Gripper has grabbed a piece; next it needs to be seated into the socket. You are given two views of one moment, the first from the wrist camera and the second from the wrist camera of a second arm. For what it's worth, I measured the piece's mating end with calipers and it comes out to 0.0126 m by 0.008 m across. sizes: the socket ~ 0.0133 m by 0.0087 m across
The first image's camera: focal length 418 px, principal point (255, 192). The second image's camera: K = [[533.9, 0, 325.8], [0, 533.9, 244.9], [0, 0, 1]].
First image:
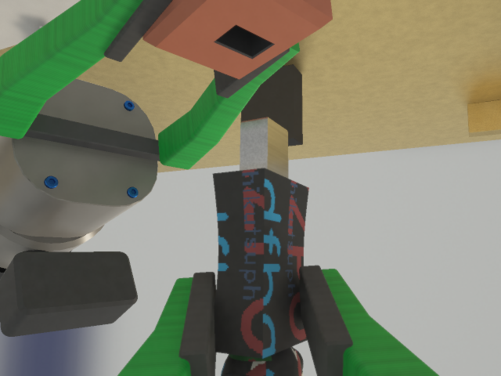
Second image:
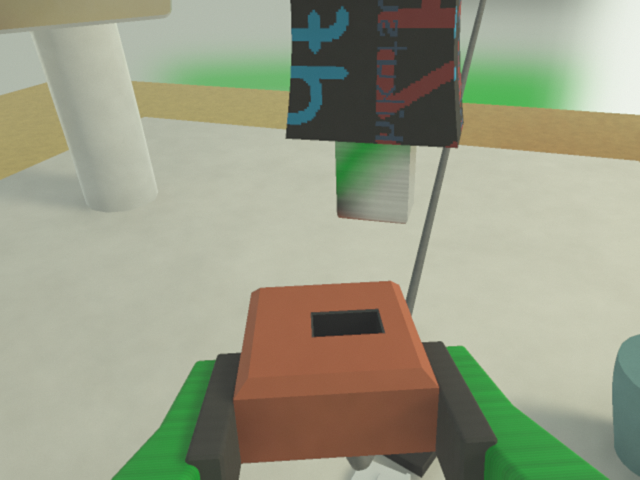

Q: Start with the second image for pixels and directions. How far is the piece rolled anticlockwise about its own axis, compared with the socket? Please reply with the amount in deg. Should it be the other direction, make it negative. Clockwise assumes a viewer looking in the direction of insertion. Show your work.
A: Across its tip, its midline runs from (344, 209) to (408, 215)
Matched to the socket, that would run from (343, 213) to (408, 210)
So it's rolled about 19° clockwise
=> -19
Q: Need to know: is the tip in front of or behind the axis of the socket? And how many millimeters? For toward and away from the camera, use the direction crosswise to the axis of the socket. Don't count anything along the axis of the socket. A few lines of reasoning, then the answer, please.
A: The second image: tip at (375, 212), socket at (346, 322)
The first image: tip at (265, 126), socket at (244, 43)
Let g be the gap along the axis, d the offset away from the second image's camera, and s the offset to the right in the second image
s ≈ 5.8 mm
In the second image it looks 19.8 mm out along the axis: 0.85 g + 0.52 d - 0.02 s = 19.8
In the first image it looks 21.3 mm out along the axis: 0.84 g - 0.36 d + 0.41 s = 21.3
Solving: g = 22.9 mm, d = 0.9 mm
=> Behind, 0.9 mm
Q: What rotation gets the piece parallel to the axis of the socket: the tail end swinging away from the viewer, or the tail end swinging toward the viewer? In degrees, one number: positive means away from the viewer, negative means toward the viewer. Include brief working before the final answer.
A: If it were straight, the piece would be seen about 70° from end-on
It's seen about 65° from end-on
Its tail end leans 70 - 65 = 5° toward the viewer, so its tip points away from the viewer
=> 5
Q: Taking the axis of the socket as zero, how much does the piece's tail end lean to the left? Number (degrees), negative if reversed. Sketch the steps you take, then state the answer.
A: Tip at (375, 212)
30 mm back along its center line: (377, 37)
If it were straight, that would be at (376, 35)
The difference has a component of 0.7 px to the right
At about 6.36 px/mm, that's 0.7 / 6.36 = 0.1 mm
Its tail end leans asin(0.1 / 30) = 0° that way
=> 0
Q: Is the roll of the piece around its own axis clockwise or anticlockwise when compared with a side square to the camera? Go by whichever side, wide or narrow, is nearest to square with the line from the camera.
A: Clockwise
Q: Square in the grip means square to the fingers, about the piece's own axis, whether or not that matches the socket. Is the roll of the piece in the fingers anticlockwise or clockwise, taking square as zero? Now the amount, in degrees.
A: Anticlockwise, 30°
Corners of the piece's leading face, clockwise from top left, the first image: (241, 121), (267, 117), (287, 130), (262, 134)
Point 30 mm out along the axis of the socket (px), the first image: (250, 146)
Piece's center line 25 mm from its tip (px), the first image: (264, 218)
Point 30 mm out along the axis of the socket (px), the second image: (343, 175)
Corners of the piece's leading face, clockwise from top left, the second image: (349, 201), (411, 206), (405, 224), (338, 217)
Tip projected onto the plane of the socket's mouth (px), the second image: (375, 320)
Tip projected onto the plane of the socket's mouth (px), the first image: (260, 50)
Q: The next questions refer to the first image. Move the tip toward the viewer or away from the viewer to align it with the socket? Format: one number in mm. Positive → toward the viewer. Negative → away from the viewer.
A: 4.0
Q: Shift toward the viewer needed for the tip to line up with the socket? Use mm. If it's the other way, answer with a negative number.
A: 4.0
